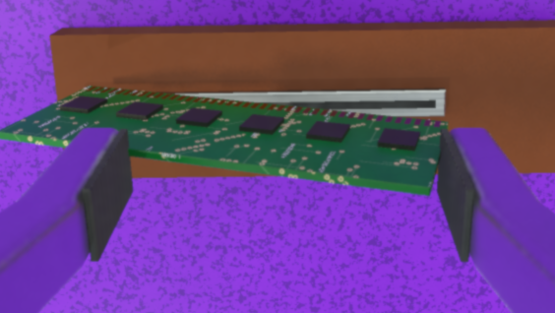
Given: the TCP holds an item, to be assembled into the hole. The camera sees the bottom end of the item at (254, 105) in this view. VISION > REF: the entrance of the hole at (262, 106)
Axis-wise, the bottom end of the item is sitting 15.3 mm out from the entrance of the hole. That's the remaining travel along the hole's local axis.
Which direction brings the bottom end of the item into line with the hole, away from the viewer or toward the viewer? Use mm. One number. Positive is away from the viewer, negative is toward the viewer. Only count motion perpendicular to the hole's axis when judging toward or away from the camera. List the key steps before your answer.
Leading end at (254, 105), hole at (262, 106)
Gap along the axis ≈ 15.3 mm
Pushed straight in, it lands at (260, 84)
Its miss has a component of 21.0 px toward the viewer
Scale that way ≈ 3.8 px/mm
Offset = 21.0 / 3.8 = 5.5 mm
Final answer: +5.5
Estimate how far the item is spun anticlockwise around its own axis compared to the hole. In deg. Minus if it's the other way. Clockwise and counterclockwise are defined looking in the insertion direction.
-1
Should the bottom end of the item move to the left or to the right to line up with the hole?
Right
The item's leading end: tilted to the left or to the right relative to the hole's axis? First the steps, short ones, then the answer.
Leading end at (254, 105)
30 mm back along its center line: (195, 157)
If it were straight, that would be at (240, 160)
The difference has a component of 44.7 px to the left
At about 5.47 px/mm, that's 44.7 / 5.47 = 8.2 mm
Its rear end leans asin(8.2 / 30) = 16° that way, so its leading end points to the right
Final answer: Right
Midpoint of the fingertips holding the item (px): (284, 160)
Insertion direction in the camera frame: [0.01, -0.25, 0.97]
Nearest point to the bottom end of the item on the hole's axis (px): (257, 129)
